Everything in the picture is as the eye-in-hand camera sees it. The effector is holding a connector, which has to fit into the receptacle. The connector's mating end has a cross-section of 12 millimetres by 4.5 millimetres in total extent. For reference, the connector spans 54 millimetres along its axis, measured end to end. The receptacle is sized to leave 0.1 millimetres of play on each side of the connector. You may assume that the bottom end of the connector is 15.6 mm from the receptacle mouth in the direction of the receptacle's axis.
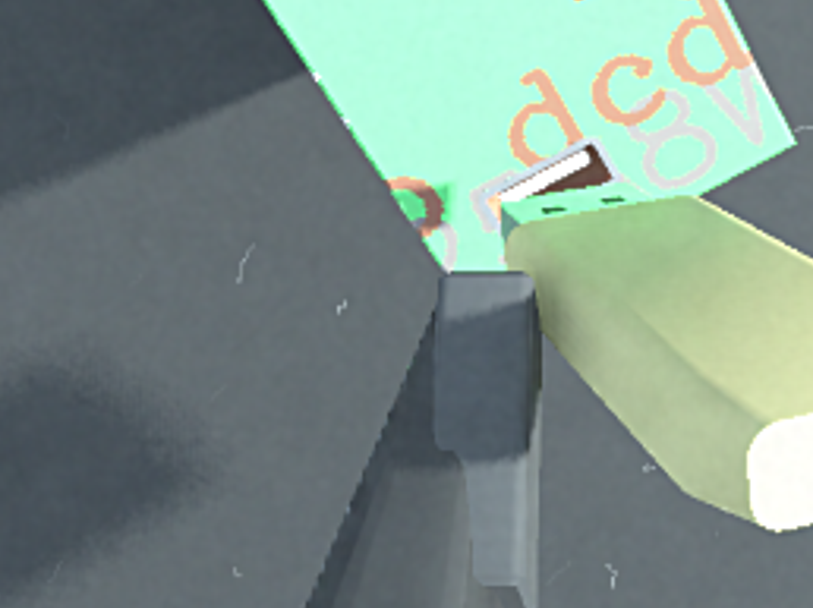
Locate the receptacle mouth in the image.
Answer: (549, 189)
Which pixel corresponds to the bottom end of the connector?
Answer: (565, 215)
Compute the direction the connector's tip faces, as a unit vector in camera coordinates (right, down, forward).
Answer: [-0.31, -0.12, 0.94]
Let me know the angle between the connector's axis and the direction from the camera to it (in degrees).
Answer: 21
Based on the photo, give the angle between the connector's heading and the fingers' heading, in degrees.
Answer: 53
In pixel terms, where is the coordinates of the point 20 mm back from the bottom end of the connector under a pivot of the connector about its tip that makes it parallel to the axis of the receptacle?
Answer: (598, 339)
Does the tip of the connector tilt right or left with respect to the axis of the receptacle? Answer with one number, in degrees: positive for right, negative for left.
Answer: -13
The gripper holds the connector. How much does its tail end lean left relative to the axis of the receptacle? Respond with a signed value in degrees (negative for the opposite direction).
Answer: -13
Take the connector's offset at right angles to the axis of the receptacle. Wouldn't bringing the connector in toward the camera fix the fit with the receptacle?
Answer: No
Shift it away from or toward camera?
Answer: Away
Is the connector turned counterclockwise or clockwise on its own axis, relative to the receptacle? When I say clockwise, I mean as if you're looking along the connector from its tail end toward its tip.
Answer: clockwise
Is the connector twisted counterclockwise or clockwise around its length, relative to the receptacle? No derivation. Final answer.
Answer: clockwise
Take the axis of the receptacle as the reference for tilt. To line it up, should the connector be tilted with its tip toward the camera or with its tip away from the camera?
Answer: Tilt it 11° with its tip toward the camera.
